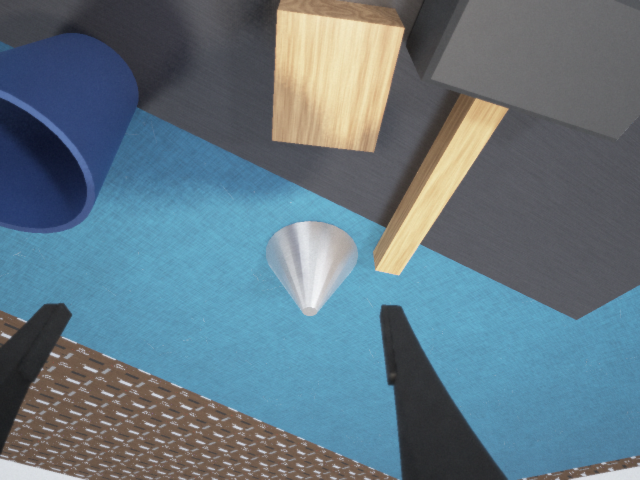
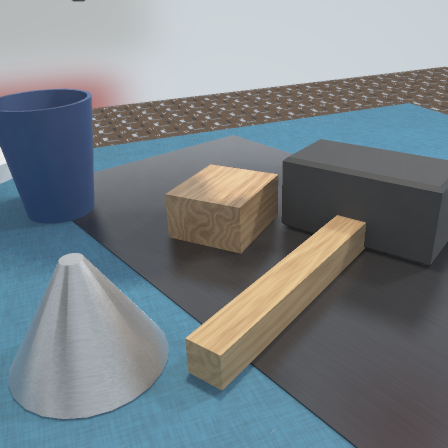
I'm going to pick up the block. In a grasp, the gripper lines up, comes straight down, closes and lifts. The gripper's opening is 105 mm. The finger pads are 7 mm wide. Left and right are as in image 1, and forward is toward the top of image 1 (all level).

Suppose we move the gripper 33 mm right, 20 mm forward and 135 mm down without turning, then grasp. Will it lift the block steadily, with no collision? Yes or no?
Yes

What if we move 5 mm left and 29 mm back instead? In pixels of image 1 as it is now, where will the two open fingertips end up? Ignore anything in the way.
[89, 353] and [360, 355]

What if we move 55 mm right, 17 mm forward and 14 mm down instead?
[232, 245] and [549, 246]
